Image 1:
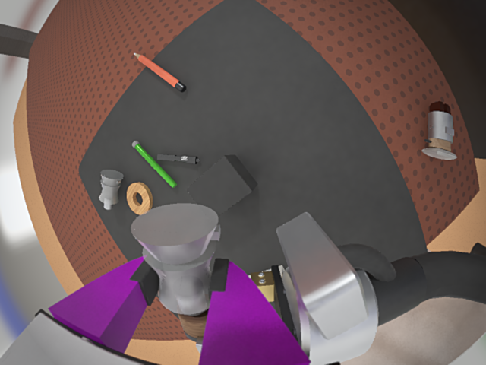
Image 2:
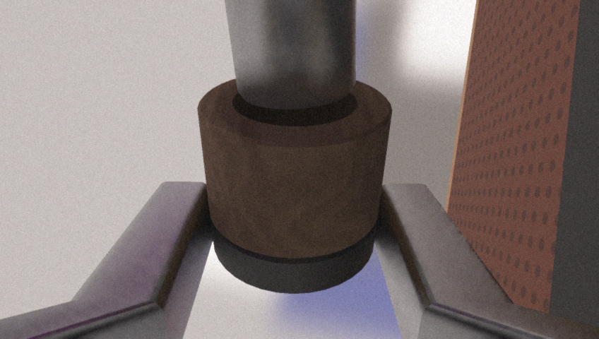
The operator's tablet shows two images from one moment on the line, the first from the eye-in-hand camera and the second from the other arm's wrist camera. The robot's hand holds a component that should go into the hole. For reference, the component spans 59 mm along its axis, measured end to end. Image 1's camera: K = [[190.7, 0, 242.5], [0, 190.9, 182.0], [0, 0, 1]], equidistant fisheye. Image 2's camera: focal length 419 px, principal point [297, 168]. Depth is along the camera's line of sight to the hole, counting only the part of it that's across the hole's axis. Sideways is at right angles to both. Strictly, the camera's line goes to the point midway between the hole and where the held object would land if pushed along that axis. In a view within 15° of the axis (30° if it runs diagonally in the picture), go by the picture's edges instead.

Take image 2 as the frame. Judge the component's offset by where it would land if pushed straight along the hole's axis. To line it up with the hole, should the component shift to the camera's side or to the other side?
the camera's side
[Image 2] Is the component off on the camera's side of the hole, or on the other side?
the other side
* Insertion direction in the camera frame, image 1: [0.00, 0.98, 0.21]
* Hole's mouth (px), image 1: [198, 307]
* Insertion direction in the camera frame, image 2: [-0.01, 0.86, 0.51]
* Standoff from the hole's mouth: 0.7 mm
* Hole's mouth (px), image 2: [295, 100]
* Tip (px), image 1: [193, 305]
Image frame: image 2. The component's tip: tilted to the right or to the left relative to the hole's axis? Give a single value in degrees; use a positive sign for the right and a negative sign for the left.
+4
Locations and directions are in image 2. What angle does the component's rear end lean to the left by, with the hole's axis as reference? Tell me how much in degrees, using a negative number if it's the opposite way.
+4
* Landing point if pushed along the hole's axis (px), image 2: [296, 92]
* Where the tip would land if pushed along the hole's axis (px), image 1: [193, 306]
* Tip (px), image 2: [296, 87]
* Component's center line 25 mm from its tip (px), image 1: [185, 277]
